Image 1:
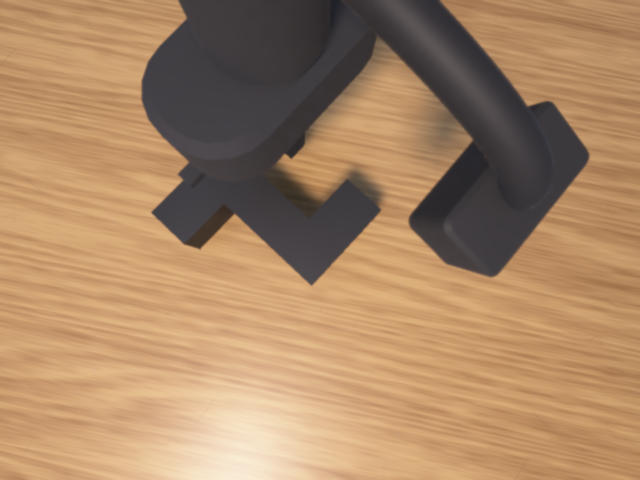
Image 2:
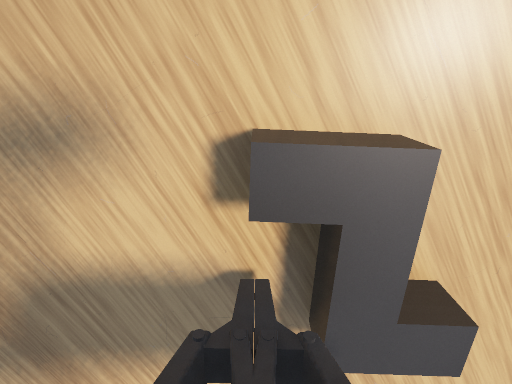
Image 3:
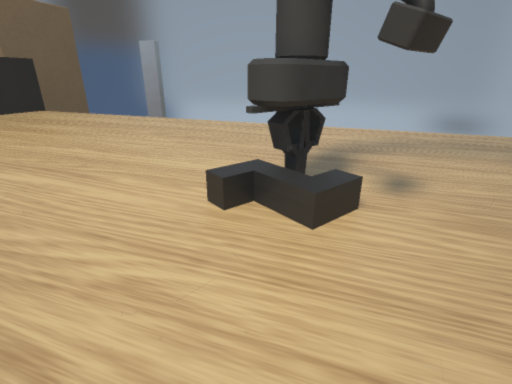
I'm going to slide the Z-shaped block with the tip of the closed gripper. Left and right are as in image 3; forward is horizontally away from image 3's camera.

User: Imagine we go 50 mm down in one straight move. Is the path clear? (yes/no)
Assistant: no
